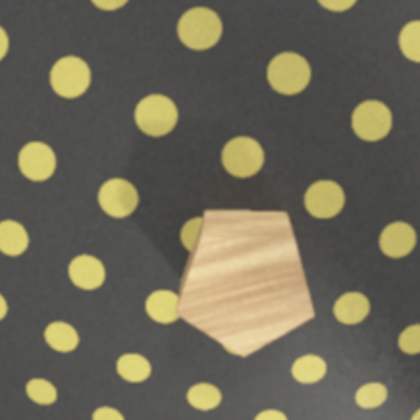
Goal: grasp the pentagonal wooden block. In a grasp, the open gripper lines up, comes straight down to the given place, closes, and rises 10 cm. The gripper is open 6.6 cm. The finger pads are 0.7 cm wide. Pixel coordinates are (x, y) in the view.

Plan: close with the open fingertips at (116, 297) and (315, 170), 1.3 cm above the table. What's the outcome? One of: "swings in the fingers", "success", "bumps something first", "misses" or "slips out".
slips out
